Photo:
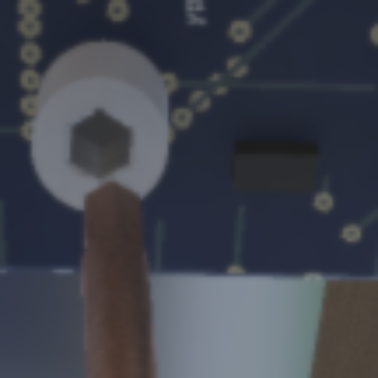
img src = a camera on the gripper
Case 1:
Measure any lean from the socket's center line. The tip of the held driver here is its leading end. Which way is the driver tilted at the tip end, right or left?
Left

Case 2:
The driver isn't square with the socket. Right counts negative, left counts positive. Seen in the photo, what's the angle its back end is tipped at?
-4°

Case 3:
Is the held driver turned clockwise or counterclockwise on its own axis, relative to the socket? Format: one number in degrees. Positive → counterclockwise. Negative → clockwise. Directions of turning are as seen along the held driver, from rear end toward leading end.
-1

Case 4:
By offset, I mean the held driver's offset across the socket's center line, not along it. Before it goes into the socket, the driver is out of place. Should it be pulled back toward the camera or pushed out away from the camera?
Pulled back

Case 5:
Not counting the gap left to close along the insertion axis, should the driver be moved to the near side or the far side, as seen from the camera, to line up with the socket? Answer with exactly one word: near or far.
near

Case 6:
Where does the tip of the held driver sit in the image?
[111, 208]

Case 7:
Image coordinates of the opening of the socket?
[99, 147]

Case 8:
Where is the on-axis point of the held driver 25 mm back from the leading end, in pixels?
[120, 358]

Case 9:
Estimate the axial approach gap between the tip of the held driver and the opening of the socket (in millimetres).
6.5 mm

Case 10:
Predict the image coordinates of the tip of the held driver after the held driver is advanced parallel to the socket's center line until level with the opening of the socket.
[113, 174]

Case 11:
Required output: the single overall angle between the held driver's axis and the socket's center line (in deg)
4°
